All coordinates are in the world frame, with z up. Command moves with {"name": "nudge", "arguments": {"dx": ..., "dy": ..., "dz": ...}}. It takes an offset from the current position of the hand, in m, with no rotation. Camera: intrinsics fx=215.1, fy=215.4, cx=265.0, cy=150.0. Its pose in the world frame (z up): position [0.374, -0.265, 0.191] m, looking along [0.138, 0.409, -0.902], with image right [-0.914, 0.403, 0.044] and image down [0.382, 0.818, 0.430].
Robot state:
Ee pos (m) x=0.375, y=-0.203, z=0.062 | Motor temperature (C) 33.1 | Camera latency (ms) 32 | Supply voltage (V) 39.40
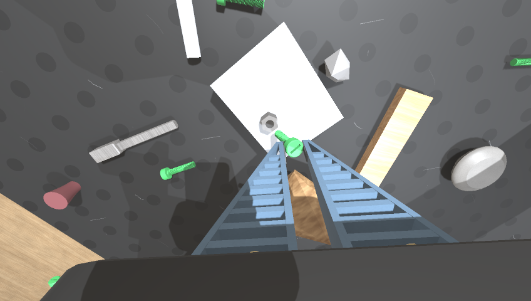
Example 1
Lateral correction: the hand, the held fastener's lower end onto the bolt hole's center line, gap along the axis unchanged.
{"name": "nudge", "arguments": {"dx": 0.003, "dy": -0.009, "dz": 0.000}}
